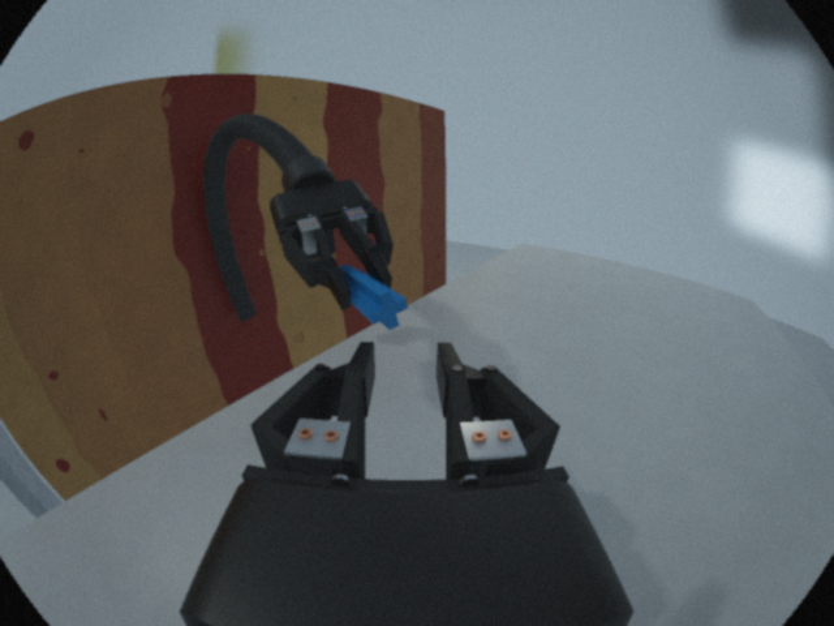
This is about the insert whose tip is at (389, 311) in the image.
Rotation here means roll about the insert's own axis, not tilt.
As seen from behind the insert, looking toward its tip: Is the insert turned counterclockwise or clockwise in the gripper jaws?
Clockwise
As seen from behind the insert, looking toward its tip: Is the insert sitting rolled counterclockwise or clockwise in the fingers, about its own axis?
Clockwise
